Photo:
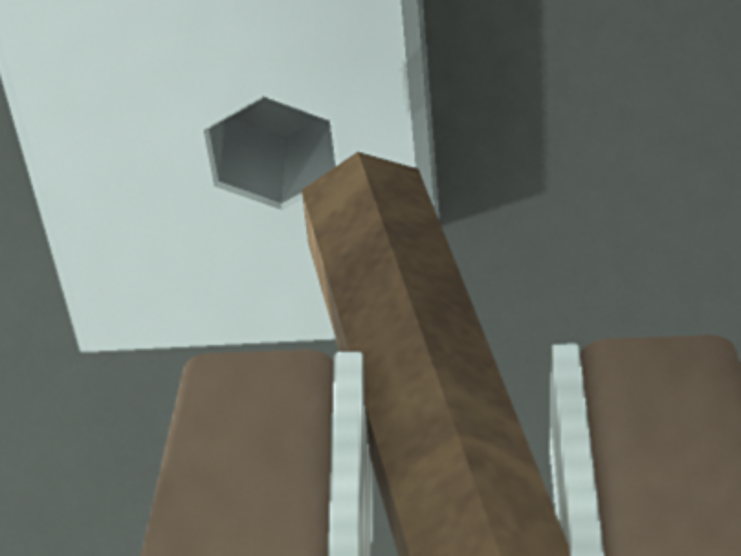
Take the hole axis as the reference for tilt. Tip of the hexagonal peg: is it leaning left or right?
Left.
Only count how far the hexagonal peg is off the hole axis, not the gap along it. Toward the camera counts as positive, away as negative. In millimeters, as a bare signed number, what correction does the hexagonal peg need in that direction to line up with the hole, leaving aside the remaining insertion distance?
-3.5
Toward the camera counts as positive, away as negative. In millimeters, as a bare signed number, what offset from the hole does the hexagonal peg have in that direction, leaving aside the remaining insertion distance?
3.5
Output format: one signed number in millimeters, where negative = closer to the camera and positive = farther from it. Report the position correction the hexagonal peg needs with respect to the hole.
3.5
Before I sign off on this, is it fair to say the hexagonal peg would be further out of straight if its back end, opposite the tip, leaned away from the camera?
No
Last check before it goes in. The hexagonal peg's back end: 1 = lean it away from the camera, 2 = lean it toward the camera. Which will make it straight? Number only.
1
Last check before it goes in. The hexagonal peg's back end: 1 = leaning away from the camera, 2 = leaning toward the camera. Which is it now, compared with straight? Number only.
2
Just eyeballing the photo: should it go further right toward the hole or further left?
It should go further left.
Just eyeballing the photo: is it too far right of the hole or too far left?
It's too far right.
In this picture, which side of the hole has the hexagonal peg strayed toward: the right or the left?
It has strayed toward the right.
